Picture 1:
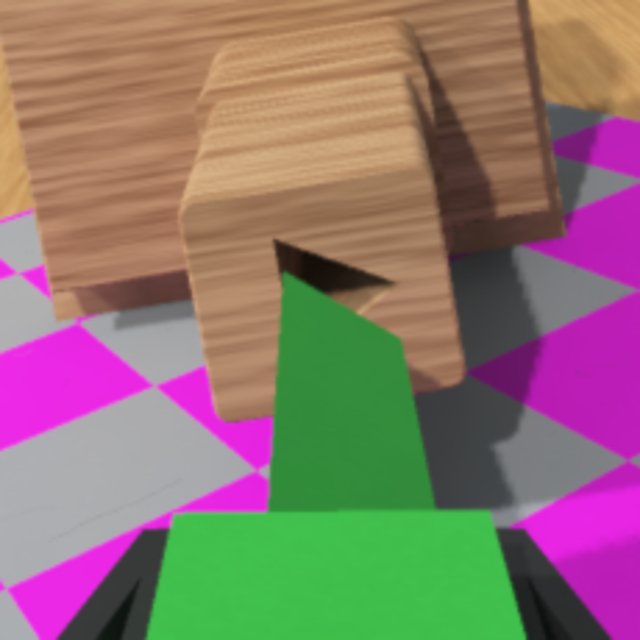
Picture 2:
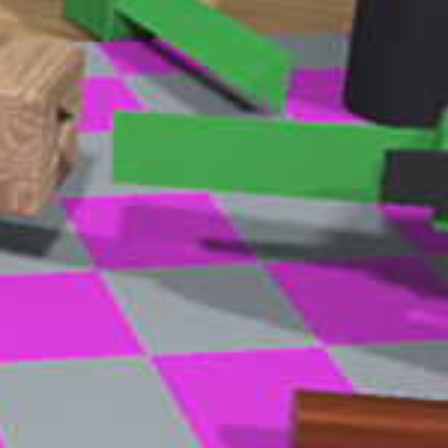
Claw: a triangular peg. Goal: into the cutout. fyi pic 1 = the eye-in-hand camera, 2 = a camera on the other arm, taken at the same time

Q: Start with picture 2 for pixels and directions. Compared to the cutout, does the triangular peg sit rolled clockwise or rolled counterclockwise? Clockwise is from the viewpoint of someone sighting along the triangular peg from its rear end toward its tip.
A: Clockwise
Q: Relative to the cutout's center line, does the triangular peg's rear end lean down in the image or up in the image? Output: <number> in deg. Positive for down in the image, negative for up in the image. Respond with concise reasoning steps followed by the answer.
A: Tip at (116, 141)
30 mm back along its center line: (292, 154)
If it were straight, that would be at (290, 172)
The difference has a component of 18.7 px up in the image
At about 5.9 px/mm, that's 18.7 / 5.9 = 3.2 mm
Its rear end leans asin(3.2 / 30) = 6° that way, so its tip points down in the image
So: -6
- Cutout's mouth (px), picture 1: (322, 296)
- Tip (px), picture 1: (322, 339)
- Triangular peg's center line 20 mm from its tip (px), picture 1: (325, 423)
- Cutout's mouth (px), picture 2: (61, 132)
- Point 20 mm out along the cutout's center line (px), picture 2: (172, 152)
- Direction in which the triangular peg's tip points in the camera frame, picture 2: [-0.92, -0.08, 0.40]
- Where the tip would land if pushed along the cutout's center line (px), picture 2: (61, 131)
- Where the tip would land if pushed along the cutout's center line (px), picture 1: (323, 295)
